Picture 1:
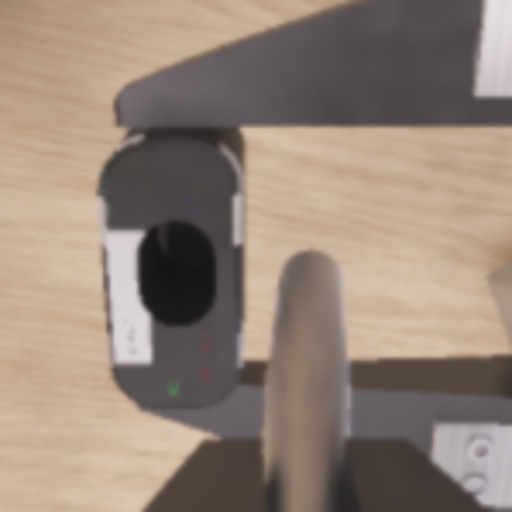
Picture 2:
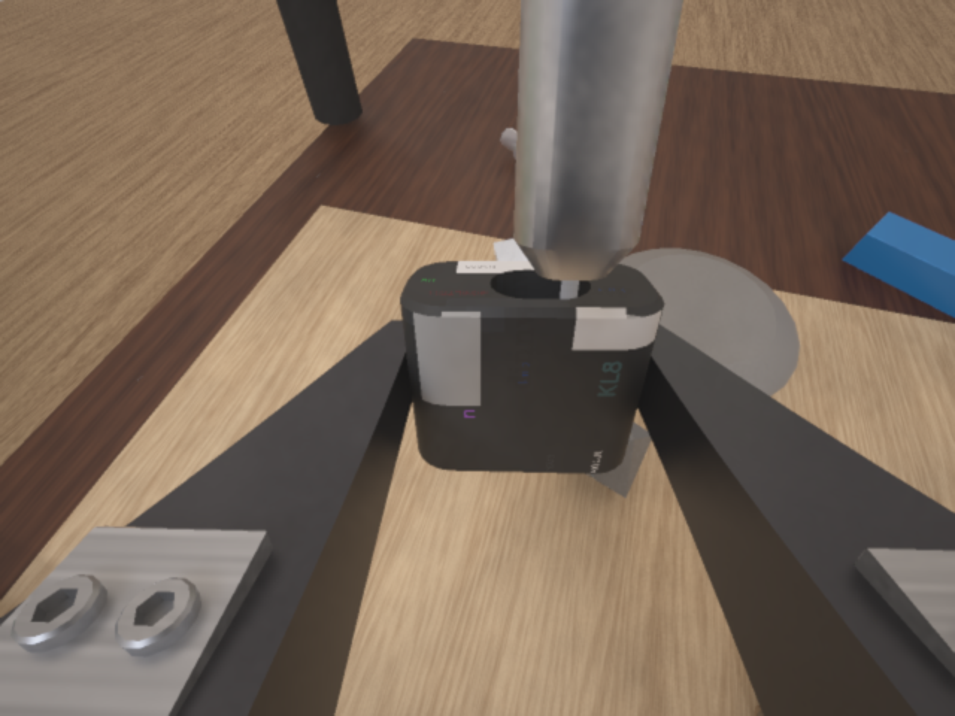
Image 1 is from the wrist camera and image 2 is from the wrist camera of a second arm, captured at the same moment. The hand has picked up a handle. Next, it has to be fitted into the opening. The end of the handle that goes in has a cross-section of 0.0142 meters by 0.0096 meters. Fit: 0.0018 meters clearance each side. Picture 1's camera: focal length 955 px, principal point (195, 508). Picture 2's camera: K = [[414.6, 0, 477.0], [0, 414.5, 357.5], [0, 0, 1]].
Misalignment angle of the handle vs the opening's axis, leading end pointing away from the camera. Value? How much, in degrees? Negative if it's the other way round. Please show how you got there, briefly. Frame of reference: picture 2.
If it were straight, the handle would be seen about 69° from end-on
It's seen about 72° from end-on
Its back end leans 72 - 69 = 3° farther from the camera, so its leading end points closer to the camera
So: -3
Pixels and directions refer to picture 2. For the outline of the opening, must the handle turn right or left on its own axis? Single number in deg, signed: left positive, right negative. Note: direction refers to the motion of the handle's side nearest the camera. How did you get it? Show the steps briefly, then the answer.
Across its leading end, its midline runs from (535, 272) to (606, 272)
Matched to the opening, that would run from (535, 272) to (606, 272)
So it's rolled about 0°
So: 0
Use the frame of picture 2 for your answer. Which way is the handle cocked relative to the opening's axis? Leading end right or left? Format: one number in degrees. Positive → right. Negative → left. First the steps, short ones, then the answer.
Leading end at (571, 272)
20 mm back along its center line: (592, 72)
If it were straight, that would be at (595, 71)
The difference has a component of 2.4 px left
At about 10.71 px/mm, that's 2.4 / 10.71 = 0.2 mm
Its back end leans asin(0.2 / 20) = 1° that way, so its leading end points right
So: +1
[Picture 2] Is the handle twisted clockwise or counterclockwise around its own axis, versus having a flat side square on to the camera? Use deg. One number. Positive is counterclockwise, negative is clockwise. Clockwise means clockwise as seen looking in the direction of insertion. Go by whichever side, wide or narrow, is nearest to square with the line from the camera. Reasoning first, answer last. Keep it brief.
Across its leading end, its midline runs from (535, 272) to (606, 272)
Square to the camera, that would run from (536, 269) to (607, 274)
So it's rolled about 11° counterclockwise
So: +11
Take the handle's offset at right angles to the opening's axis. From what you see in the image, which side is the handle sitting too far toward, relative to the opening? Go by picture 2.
The right
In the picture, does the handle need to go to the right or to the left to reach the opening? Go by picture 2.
It needs to go to the left.
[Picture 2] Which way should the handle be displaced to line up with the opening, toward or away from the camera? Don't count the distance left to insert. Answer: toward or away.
away
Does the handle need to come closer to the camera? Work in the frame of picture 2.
No.
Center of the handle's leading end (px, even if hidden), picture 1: (310, 288)
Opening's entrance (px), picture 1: (176, 275)
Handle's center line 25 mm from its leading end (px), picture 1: (308, 349)
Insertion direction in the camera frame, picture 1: [0.06, -0.51, 0.86]
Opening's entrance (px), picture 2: (540, 283)
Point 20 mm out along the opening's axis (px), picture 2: (549, 160)
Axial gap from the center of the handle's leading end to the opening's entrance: 10.6 mm
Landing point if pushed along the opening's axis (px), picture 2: (562, 346)
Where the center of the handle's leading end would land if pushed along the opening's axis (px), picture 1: (307, 267)
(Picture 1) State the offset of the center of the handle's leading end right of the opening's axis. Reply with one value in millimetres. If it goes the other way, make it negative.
+21.4
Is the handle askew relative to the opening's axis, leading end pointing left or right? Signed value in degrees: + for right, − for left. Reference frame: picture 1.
+3
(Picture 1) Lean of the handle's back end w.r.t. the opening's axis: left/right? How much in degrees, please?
3 degrees left
